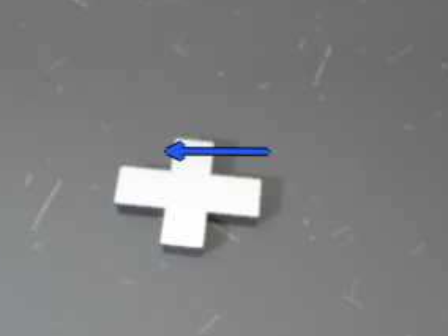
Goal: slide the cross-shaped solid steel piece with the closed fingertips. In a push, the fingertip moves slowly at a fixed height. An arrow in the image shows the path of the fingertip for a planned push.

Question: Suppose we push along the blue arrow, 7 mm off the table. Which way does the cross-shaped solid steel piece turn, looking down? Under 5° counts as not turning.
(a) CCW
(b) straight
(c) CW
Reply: a
